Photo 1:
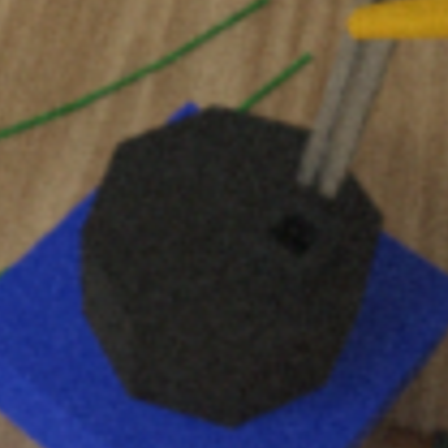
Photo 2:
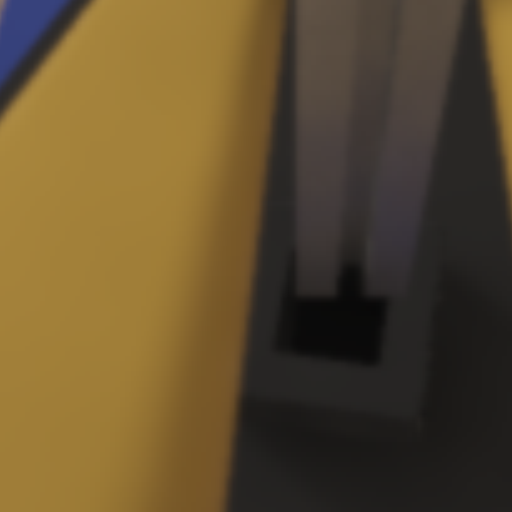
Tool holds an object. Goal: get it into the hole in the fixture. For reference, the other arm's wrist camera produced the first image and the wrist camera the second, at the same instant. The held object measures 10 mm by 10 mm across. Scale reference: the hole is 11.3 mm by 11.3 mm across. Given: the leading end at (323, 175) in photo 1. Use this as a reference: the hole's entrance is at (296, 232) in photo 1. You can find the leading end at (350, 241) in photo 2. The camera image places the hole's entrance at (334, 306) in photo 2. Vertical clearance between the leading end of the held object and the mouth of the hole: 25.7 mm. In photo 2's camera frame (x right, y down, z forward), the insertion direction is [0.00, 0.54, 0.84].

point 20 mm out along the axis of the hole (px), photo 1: (309, 190)
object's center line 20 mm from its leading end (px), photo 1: (341, 123)
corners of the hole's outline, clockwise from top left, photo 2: (290, 247), (394, 262), (379, 367), (271, 351)
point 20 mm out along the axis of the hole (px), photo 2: (330, 241)
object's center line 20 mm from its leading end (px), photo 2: (357, 158)
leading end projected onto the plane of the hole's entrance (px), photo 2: (352, 324)
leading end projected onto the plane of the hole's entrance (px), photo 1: (305, 231)
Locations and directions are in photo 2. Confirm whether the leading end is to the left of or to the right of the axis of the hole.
right
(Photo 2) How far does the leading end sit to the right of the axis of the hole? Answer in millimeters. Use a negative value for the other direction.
+2
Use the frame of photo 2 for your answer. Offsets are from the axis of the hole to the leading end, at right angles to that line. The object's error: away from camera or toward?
Toward the camera.
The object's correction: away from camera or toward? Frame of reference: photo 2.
Away from the camera.
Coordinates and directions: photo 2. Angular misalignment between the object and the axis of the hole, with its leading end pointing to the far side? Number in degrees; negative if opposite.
0
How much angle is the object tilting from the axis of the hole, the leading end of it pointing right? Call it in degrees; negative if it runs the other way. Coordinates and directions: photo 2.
-2
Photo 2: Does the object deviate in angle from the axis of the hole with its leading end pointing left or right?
left
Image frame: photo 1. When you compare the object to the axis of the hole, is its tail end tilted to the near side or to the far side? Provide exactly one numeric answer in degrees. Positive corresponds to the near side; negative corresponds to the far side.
-2
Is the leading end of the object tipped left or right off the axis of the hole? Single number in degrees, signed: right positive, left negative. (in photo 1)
-1
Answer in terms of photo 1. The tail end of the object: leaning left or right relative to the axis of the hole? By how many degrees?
1° right
